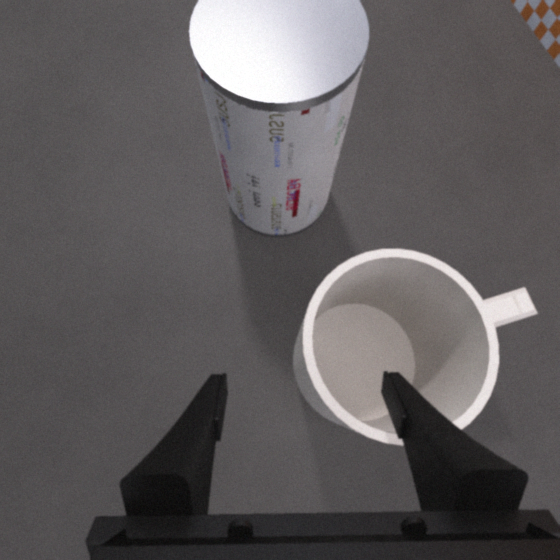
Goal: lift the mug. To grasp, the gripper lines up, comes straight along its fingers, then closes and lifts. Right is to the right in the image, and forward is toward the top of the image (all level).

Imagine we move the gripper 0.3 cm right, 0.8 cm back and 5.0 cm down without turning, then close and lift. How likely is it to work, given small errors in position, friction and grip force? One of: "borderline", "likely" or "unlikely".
unlikely

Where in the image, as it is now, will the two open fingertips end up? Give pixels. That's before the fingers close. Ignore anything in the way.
(246, 404) and (362, 402)

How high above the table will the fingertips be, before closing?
4.9 cm

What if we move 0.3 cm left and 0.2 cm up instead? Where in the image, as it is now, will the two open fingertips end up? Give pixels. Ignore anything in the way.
(217, 382) and (374, 381)
